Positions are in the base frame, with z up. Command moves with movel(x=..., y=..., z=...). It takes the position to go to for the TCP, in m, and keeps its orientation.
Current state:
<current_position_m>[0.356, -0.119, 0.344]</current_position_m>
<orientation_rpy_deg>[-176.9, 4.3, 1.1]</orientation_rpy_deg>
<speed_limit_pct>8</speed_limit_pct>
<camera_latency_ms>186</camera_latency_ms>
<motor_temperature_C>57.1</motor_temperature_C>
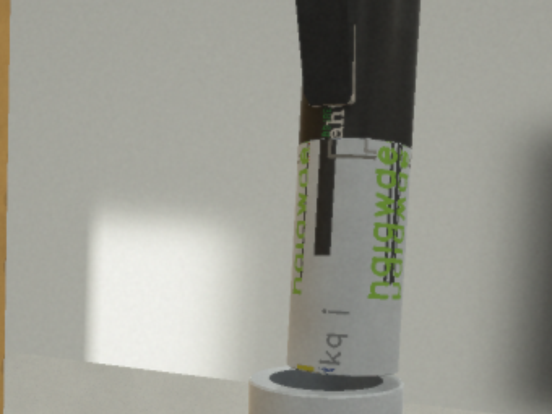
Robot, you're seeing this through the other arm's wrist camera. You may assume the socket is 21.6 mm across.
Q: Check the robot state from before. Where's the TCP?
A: [0.356, -0.119, 0.344]
